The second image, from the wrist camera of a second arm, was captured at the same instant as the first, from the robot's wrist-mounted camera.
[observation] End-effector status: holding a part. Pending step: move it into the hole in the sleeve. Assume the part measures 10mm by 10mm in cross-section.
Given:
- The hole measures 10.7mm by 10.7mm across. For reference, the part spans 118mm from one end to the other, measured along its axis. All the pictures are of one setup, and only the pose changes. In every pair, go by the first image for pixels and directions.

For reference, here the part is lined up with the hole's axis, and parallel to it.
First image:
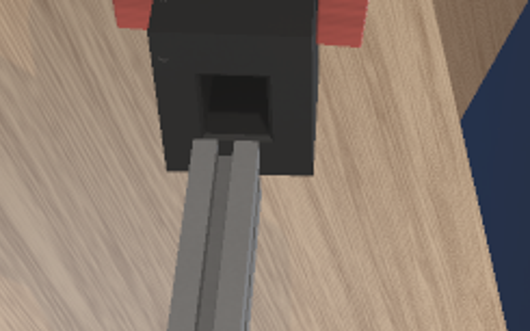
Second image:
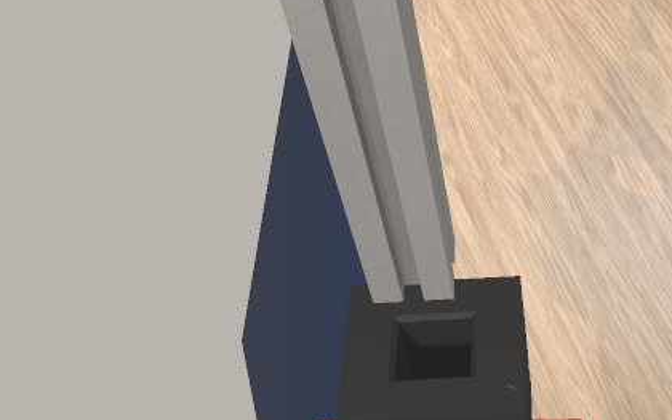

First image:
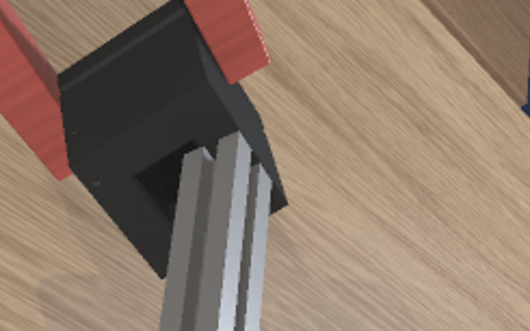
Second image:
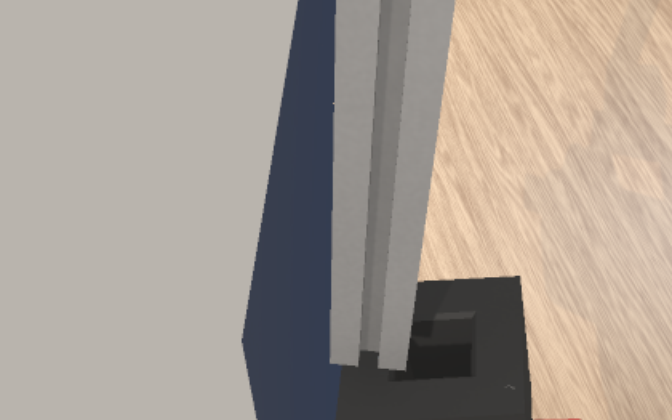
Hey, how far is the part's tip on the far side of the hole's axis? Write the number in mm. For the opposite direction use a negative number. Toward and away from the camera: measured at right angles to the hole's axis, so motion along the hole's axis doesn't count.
-3.0
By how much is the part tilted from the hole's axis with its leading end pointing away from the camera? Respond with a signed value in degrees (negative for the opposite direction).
-3.8
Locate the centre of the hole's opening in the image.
[182, 186]
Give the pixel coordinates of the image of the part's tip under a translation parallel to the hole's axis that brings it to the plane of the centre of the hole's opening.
[225, 158]

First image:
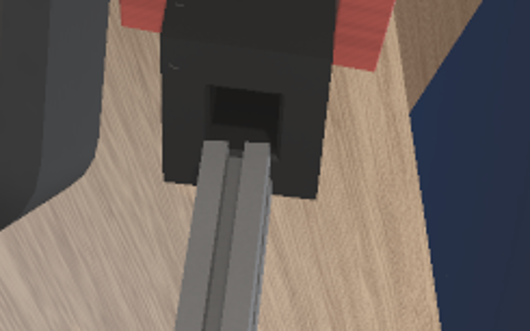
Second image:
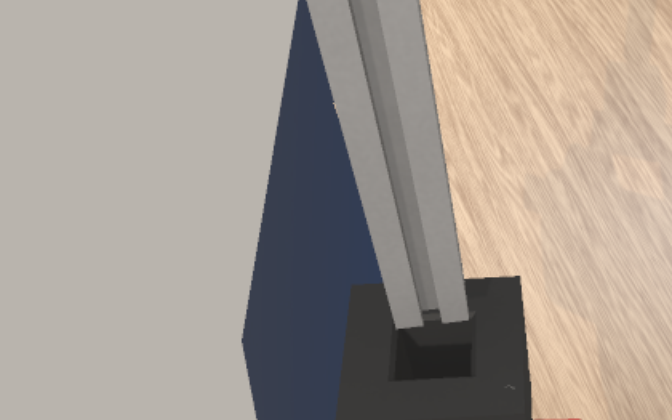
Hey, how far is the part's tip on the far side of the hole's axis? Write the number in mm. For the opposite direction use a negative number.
+4.6
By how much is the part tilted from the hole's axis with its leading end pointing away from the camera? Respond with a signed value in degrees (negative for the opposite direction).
0.0
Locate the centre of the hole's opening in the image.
[243, 123]
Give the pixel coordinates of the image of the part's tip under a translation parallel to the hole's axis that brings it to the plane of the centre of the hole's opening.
[241, 149]

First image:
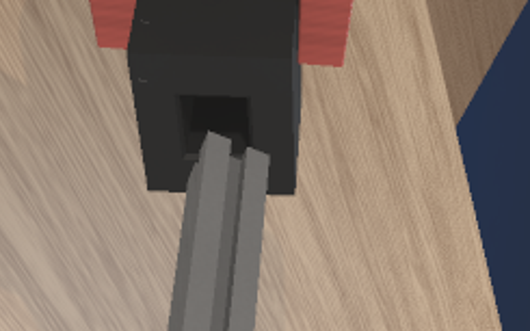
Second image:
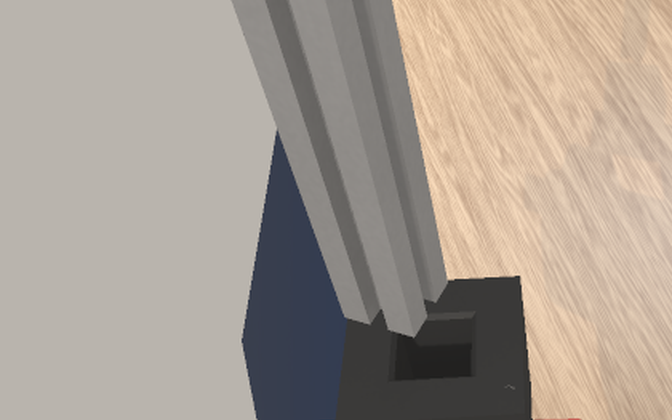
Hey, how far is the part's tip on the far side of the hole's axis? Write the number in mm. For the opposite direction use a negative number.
-1.7
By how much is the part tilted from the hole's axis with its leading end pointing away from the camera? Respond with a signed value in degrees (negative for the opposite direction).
0.0
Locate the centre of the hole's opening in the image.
[215, 128]
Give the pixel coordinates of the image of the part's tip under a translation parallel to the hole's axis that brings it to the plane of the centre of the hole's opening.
[233, 122]

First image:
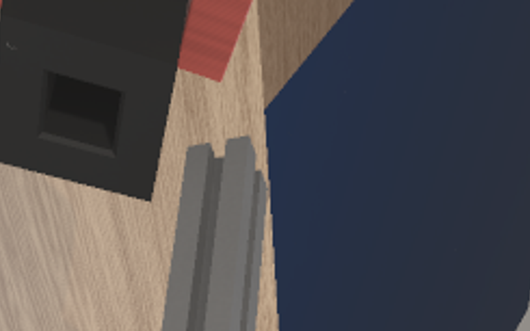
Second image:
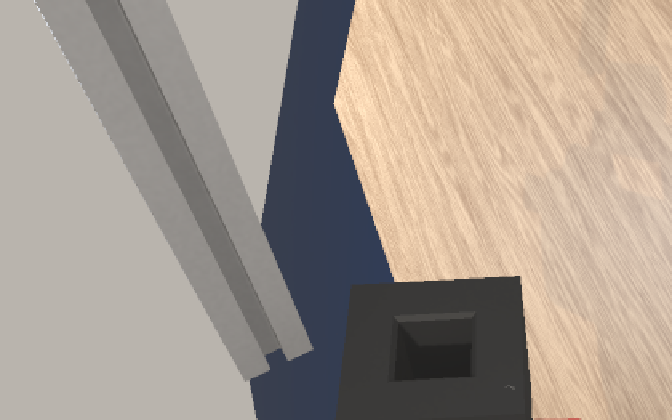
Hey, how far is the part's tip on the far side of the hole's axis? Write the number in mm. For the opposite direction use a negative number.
+1.3
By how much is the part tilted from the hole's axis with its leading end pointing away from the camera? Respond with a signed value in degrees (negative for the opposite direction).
0.0
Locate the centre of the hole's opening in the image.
[80, 115]
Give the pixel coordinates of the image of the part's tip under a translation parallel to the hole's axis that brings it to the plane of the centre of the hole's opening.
[229, 160]

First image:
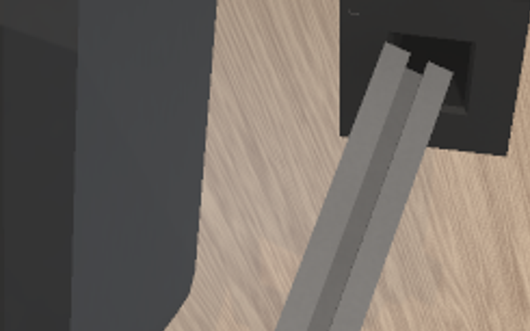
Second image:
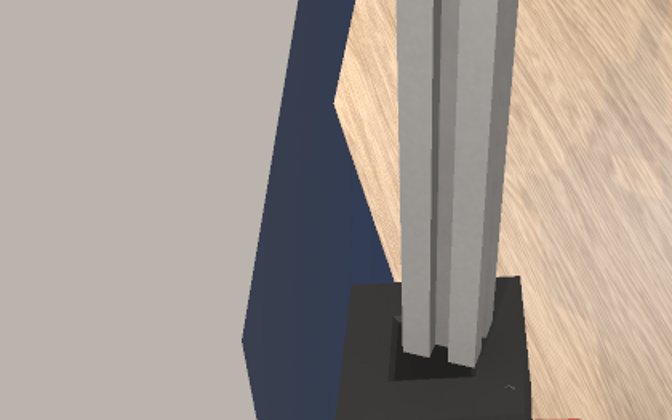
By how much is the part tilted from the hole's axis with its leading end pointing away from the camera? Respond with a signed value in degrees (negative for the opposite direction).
-8.2
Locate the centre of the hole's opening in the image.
[428, 74]
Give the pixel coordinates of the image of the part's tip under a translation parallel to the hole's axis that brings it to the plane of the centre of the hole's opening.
[411, 71]
